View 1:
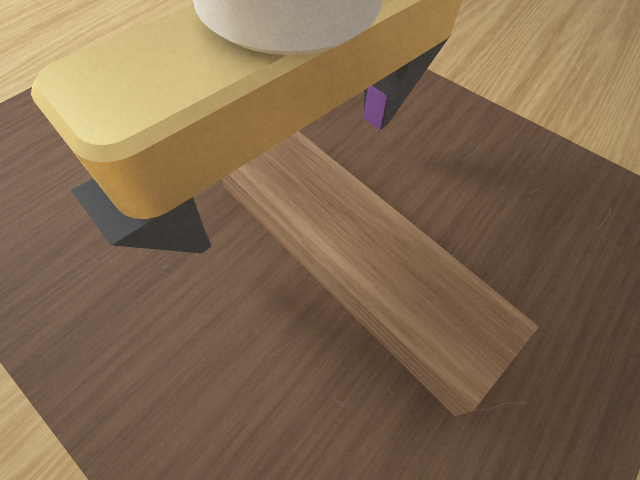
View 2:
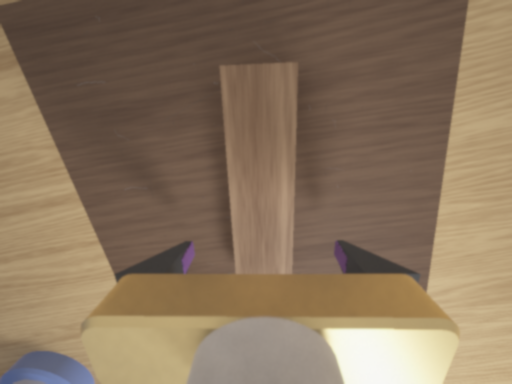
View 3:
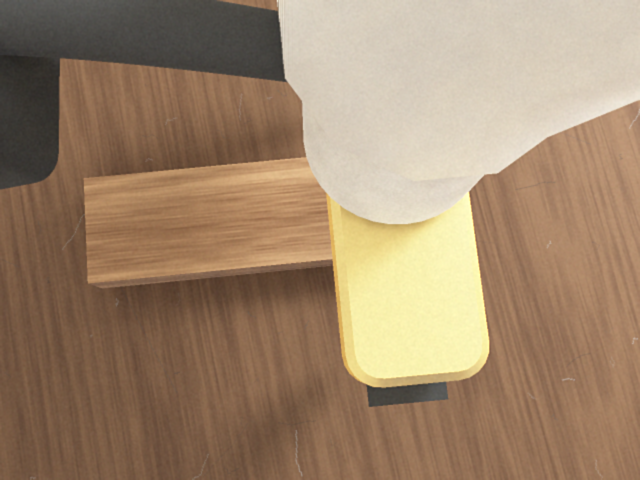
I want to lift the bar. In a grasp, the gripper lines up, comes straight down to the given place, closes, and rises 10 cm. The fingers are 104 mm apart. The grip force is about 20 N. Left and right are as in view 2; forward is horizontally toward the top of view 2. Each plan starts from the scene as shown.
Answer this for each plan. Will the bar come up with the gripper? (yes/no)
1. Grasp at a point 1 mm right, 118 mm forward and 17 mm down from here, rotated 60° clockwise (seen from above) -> no
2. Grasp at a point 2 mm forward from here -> no
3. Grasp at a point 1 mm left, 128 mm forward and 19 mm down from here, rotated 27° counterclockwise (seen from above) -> no
